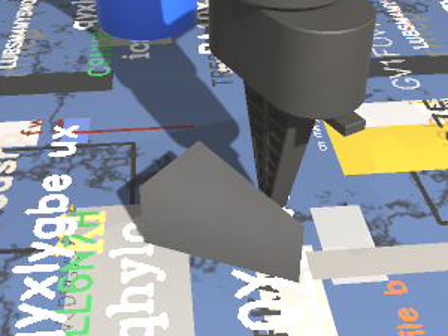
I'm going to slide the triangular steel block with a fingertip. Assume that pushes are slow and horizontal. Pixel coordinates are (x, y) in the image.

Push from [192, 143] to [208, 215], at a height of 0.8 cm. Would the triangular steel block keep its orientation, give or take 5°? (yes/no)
yes
